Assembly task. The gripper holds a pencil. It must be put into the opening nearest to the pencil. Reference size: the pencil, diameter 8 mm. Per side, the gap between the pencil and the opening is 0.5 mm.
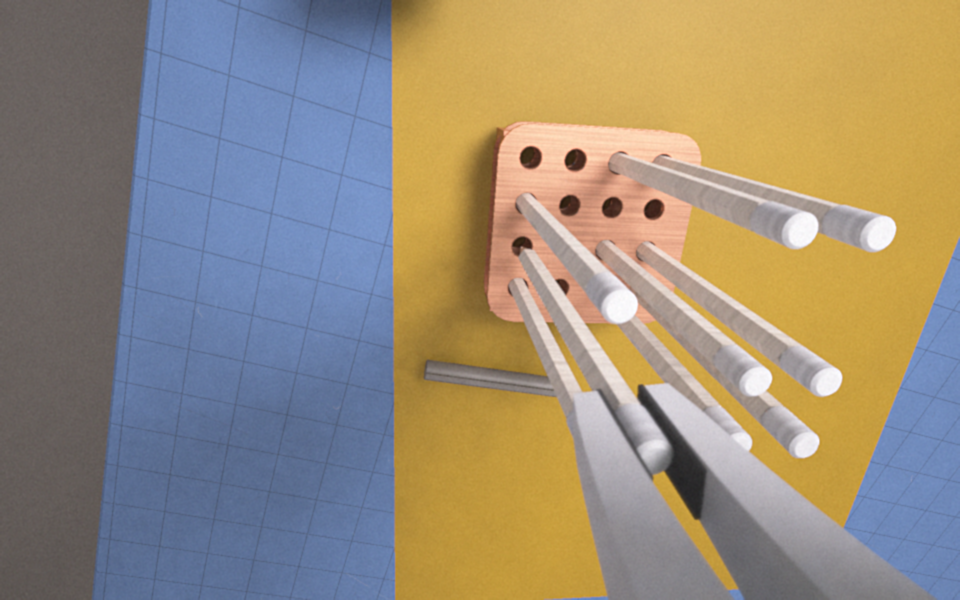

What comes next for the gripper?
It's lined up and straight, so slide it straight in.
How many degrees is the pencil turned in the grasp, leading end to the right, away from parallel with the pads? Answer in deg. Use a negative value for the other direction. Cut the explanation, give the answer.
0
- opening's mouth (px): (522, 247)
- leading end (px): (521, 247)
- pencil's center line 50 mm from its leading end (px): (547, 289)
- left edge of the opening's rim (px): (511, 247)
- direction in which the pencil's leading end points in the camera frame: [-0.10, -0.37, 0.92]
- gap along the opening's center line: 1.3 mm
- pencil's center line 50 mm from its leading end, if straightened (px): (547, 289)
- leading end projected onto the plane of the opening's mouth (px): (521, 247)
